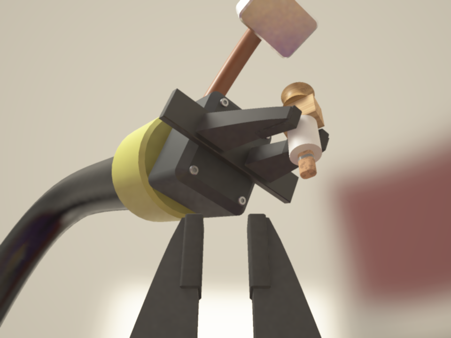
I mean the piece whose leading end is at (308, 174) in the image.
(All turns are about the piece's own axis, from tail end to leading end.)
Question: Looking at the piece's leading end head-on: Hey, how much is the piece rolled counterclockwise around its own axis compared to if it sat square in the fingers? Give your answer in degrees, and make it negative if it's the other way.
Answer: -17

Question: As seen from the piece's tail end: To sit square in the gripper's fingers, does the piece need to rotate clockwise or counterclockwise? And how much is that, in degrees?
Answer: clockwise, 17°
